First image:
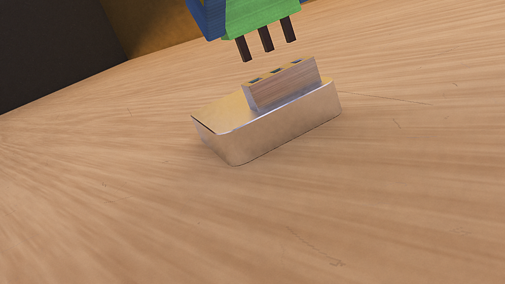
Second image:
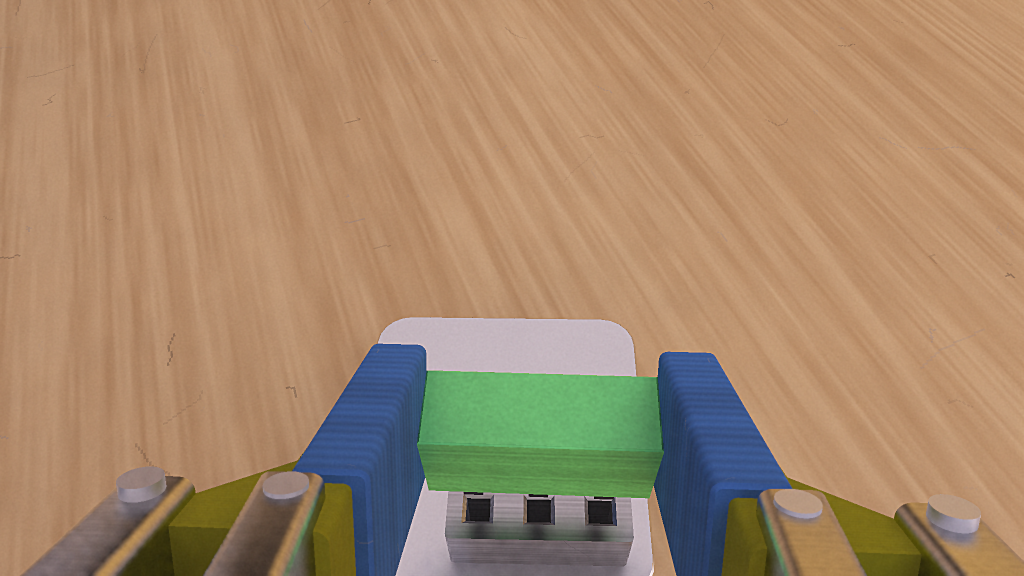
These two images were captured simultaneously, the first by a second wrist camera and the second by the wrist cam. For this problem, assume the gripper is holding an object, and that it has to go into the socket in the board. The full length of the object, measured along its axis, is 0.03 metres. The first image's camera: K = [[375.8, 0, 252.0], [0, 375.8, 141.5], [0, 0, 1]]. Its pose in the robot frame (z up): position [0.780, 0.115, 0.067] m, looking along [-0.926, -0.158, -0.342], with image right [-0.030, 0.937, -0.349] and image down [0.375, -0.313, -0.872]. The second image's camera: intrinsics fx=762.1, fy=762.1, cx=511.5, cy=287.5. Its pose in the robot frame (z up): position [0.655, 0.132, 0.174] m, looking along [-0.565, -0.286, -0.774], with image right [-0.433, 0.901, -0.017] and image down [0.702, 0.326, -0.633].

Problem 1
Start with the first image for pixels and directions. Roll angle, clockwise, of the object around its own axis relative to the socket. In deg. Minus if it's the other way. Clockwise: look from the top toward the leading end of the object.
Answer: 1
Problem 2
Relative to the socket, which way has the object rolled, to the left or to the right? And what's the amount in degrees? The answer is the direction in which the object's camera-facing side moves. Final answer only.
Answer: 1 degree left
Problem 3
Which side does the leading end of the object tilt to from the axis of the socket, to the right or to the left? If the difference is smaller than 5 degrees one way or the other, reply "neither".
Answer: neither
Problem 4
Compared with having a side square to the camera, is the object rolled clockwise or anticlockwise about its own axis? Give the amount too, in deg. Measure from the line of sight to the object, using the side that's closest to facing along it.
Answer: 21 degrees anticlockwise
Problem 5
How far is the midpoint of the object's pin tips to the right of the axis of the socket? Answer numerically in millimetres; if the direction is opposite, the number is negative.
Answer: 0
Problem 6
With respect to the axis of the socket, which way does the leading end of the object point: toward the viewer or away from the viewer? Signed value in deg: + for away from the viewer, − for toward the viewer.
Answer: 1
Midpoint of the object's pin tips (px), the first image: (269, 50)
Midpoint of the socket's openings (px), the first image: (277, 70)
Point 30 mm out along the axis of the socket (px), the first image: (255, 8)
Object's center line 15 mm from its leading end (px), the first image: (259, 19)
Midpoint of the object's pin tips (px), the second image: (538, 487)
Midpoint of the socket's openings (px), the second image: (539, 509)
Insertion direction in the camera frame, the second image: [0.02, 0.63, 0.77]
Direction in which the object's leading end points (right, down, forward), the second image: [0.02, 0.61, 0.79]
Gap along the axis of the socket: 10 mm
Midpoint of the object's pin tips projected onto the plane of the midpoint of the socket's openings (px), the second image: (538, 509)
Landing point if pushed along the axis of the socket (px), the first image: (276, 70)
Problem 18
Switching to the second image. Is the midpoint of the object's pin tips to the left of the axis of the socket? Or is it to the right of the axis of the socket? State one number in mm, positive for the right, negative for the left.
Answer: 0
